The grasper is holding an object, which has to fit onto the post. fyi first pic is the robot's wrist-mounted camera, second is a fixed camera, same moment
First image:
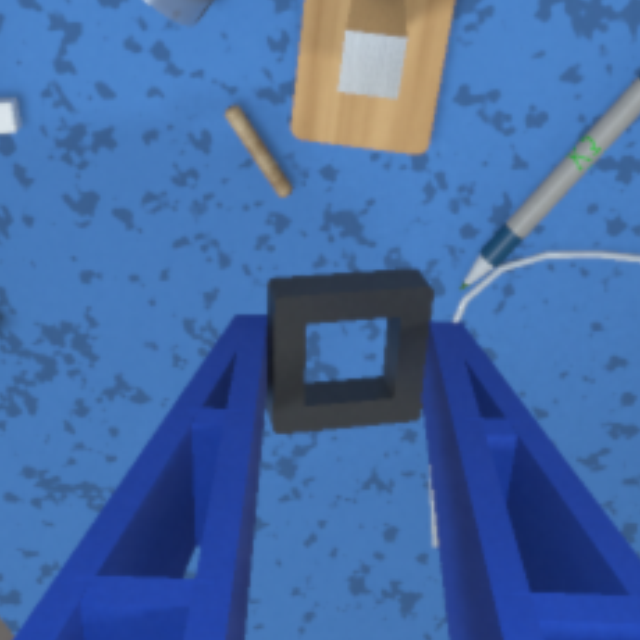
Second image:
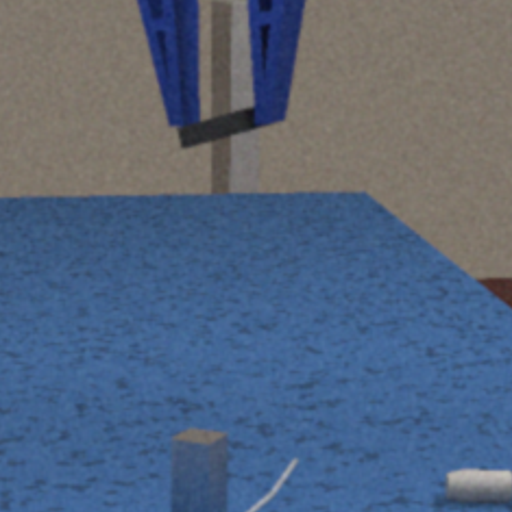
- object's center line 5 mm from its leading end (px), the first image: (349, 357)
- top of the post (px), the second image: (199, 435)
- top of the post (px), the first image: (372, 65)
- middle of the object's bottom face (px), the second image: (229, 136)
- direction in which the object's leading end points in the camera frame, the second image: [0.26, 0.95, 0.17]
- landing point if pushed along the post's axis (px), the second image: (227, 421)
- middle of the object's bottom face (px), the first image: (341, 340)
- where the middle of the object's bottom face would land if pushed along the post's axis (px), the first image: (358, 145)
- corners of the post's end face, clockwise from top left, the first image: (345, 30), (407, 38), (397, 99), (337, 91)
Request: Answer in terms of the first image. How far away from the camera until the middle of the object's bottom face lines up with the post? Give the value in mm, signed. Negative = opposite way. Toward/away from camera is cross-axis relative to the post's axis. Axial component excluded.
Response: -17.5
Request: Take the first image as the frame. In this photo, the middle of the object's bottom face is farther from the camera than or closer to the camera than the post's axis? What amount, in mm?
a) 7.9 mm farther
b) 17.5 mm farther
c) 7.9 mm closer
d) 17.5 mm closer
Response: b
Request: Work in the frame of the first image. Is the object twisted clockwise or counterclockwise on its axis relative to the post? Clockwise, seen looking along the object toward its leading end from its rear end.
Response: counterclockwise
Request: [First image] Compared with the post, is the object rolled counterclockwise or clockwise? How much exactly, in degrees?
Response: counterclockwise, 5 deg
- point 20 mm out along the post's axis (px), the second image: (199, 371)
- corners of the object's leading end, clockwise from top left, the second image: (180, 149), (249, 130), (276, 123), (209, 142)
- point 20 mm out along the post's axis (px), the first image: (370, 91)
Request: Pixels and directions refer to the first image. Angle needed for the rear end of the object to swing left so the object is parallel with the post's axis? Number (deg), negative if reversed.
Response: 16
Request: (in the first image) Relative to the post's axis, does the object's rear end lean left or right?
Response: right
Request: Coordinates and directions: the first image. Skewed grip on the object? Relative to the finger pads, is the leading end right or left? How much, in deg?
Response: left, 13 deg
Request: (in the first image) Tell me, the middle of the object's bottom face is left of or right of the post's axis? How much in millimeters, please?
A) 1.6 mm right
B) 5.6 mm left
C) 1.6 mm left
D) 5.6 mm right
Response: C
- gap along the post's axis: 87.8 mm
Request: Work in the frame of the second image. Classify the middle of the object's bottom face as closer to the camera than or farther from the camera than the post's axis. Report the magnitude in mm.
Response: farther, 15.5 mm
